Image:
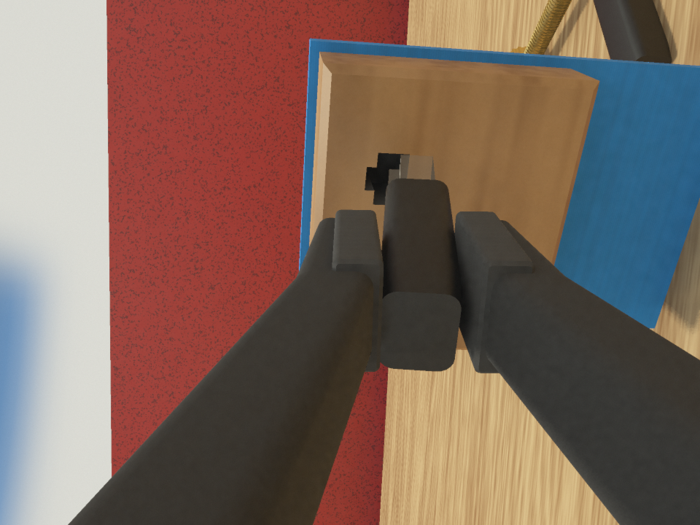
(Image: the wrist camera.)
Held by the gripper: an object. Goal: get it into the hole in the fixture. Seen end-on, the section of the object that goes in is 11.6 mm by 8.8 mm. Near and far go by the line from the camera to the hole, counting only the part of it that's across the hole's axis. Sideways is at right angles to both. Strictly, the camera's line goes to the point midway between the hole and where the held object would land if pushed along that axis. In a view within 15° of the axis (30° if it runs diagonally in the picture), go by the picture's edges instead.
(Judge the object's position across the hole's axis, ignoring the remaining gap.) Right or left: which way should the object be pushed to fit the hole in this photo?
It should be pushed to the left.

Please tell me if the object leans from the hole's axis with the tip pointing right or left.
right

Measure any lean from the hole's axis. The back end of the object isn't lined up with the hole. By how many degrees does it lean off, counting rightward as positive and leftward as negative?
-11°

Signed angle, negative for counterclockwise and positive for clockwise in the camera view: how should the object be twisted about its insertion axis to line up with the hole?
4°

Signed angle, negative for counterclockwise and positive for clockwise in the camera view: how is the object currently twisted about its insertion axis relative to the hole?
-4°
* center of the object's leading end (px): x=414, y=181
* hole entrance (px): x=391, y=179
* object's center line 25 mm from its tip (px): x=416, y=237
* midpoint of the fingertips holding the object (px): x=413, y=257
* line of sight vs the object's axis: 23°
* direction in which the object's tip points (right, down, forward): [0.08, -0.51, 0.86]
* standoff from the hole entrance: 8 mm
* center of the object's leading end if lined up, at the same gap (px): x=396, y=191
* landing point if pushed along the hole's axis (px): x=408, y=169
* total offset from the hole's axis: 4 mm
